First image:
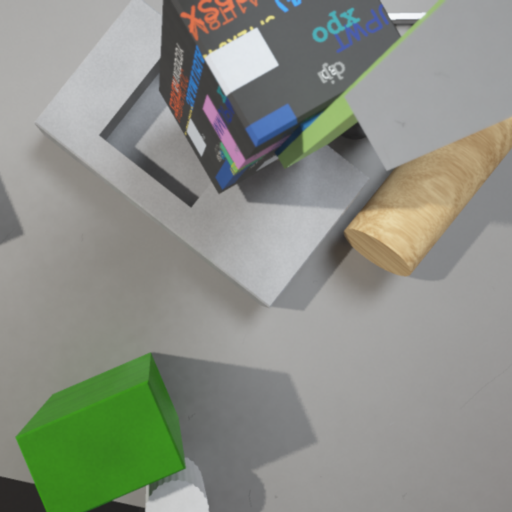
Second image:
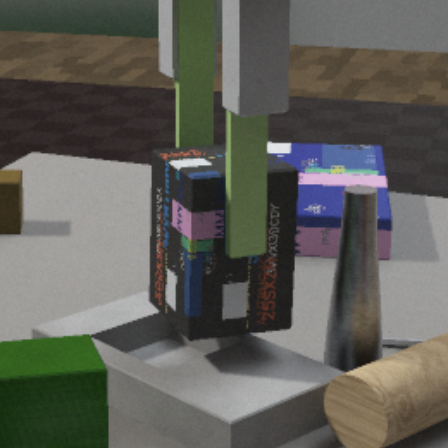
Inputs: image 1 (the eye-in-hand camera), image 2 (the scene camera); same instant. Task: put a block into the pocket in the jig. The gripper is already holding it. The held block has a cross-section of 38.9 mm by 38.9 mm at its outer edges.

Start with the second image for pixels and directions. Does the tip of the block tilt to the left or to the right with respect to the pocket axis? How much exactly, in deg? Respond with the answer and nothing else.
Left, 1°

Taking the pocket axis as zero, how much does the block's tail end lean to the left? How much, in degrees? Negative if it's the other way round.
-1

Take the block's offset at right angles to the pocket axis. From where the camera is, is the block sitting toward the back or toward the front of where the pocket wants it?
front

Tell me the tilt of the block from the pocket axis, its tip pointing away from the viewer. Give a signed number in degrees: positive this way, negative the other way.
-1

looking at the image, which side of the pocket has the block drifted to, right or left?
right

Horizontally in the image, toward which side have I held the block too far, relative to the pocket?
The right.

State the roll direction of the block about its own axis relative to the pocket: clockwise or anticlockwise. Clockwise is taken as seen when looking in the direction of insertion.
Clockwise
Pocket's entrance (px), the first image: (181, 125)
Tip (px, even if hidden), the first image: (239, 114)
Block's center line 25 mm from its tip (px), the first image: (256, 84)
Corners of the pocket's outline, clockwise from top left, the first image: (171, 43), (263, 116), (191, 207), (98, 135)
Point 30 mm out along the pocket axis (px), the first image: (186, 94)
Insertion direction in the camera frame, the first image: [-0.01, 0.01, 1.00]
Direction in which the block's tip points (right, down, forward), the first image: [-0.03, 0.03, 1.00]
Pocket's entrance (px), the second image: (166, 337)
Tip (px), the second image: (218, 316)
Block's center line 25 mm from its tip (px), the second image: (220, 250)
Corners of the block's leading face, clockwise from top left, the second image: (152, 304), (244, 293), (287, 329), (189, 341)
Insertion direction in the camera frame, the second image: [0.02, 0.96, 0.28]
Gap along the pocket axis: 9.4 mm
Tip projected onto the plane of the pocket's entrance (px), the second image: (218, 340)
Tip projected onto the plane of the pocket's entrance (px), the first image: (235, 122)
